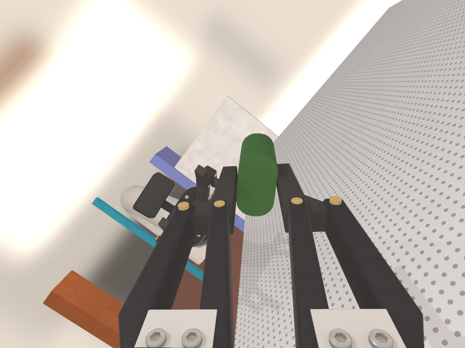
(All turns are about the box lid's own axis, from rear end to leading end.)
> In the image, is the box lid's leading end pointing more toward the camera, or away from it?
away
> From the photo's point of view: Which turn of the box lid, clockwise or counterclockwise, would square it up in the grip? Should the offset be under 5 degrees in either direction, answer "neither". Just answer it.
counterclockwise
